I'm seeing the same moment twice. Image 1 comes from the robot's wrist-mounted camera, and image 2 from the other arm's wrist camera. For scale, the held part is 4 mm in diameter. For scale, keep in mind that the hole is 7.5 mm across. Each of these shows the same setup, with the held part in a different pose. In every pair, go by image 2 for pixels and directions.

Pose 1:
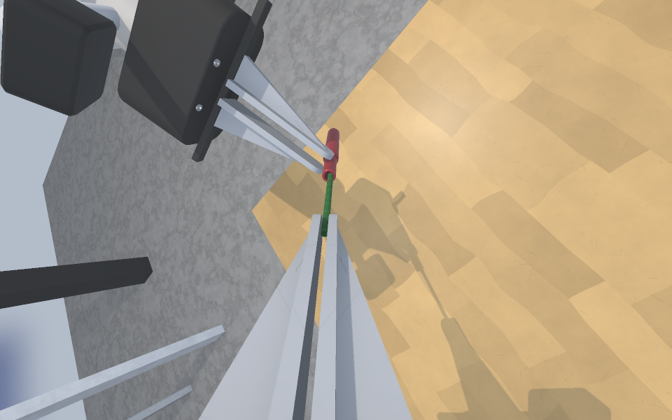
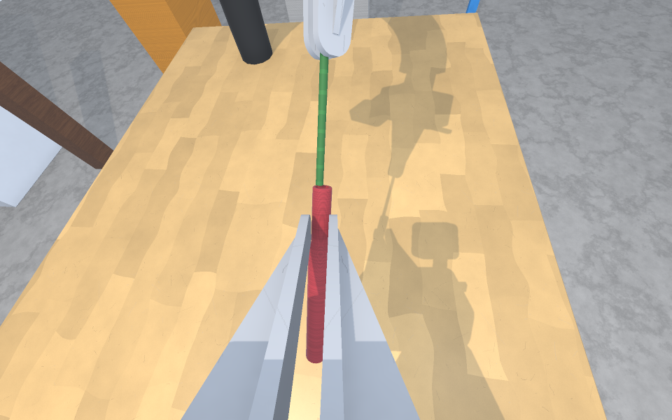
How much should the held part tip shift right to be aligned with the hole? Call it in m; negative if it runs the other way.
+0.002
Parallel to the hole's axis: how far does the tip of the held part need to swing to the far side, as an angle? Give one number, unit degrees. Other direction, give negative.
0.0
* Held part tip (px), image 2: [319, 184]
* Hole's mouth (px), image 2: [322, 186]

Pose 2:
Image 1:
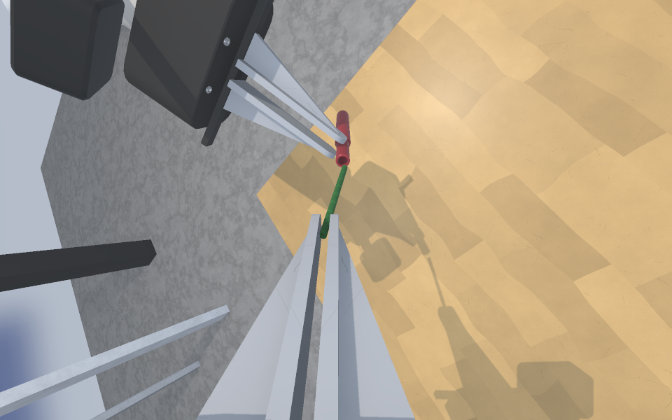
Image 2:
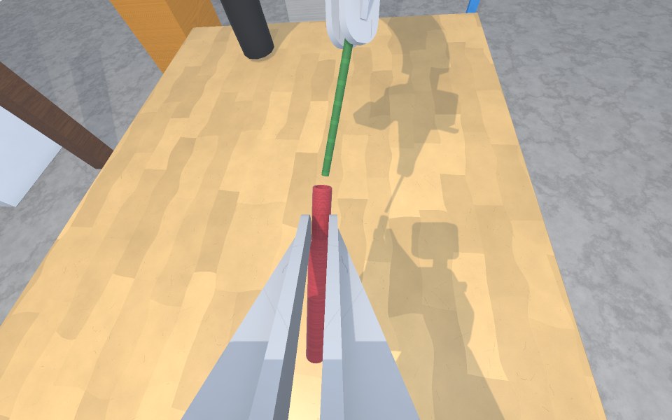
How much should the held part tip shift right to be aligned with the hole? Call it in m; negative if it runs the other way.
-0.001
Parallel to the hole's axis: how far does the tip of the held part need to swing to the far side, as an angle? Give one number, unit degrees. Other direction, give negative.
-6.3
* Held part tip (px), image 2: [325, 175]
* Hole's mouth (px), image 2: [322, 186]

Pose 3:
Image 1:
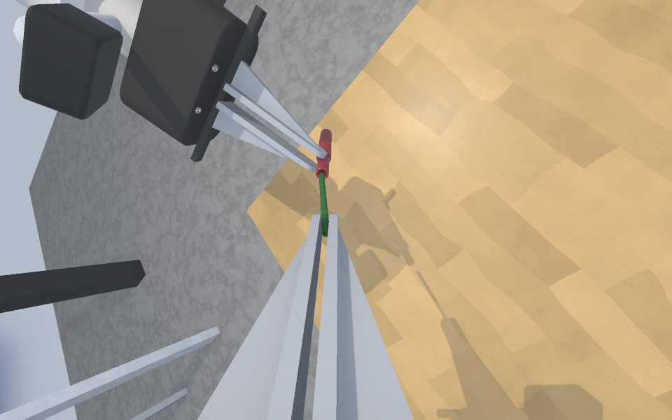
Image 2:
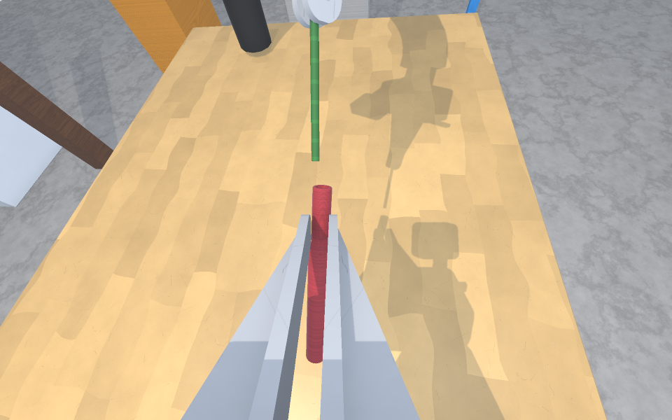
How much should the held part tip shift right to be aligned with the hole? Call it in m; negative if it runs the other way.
+0.004
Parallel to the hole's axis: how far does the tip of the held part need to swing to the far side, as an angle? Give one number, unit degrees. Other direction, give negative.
+3.6
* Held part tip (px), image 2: [315, 160]
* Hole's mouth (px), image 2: [322, 186]

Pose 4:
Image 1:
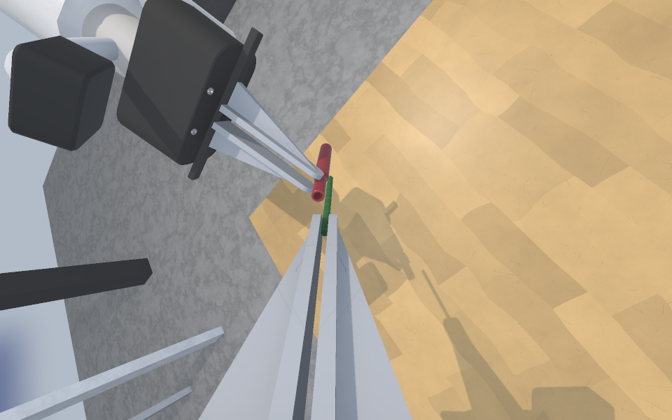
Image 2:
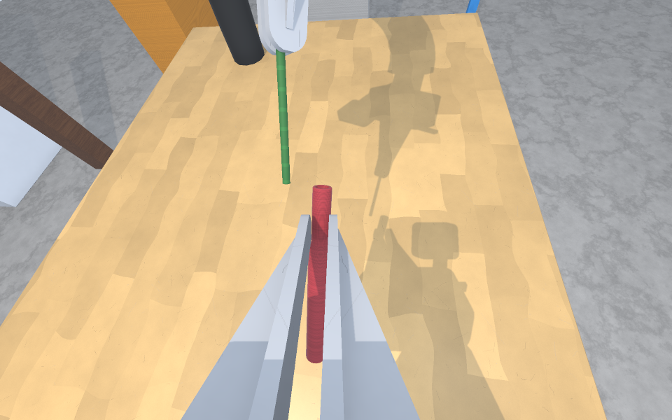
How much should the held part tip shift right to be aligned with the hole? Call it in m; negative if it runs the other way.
+0.019
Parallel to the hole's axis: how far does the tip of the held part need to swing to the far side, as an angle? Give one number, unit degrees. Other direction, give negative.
-1.0
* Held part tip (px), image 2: [286, 183]
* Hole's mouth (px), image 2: [322, 186]
